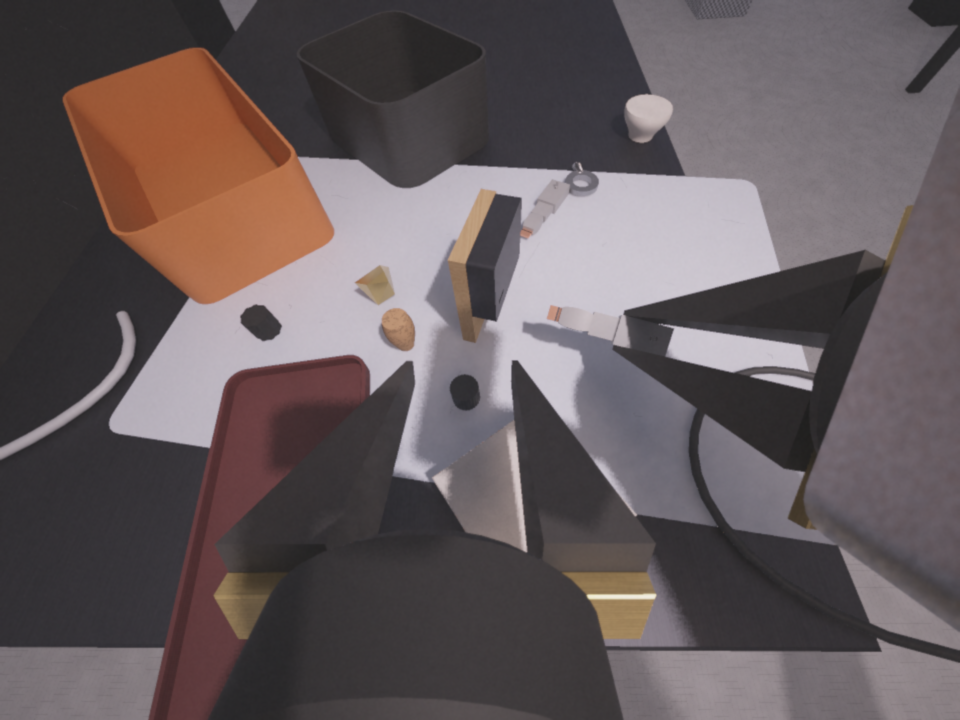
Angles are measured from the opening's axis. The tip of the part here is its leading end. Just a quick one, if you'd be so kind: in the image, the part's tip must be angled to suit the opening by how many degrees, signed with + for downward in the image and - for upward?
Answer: +3°
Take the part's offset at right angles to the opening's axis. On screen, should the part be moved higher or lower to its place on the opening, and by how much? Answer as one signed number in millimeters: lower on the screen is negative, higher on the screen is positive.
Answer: +3.4 mm
